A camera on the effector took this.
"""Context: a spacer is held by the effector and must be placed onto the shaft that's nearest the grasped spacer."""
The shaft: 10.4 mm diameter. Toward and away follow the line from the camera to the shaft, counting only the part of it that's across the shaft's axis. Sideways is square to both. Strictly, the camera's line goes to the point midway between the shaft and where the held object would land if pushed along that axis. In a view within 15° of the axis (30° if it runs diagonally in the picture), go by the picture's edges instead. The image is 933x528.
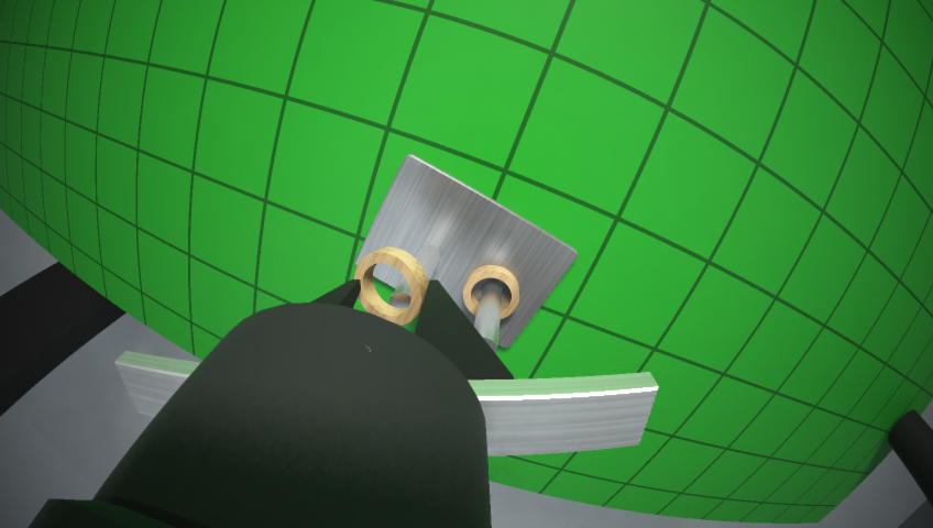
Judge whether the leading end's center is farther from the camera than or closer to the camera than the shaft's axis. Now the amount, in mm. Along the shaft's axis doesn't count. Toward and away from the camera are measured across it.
Closer, 8.8 mm
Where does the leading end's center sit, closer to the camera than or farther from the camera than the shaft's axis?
Closer
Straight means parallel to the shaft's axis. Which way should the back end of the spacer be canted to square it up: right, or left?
It should be canted right.
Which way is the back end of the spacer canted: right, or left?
It's canted left.
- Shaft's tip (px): (402, 305)
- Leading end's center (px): (395, 283)
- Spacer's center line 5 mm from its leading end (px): (388, 288)
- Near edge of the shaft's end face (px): (408, 295)
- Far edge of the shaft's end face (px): (396, 315)
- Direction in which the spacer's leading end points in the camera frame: [0.36, -0.32, 0.88]
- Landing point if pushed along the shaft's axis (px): (398, 279)
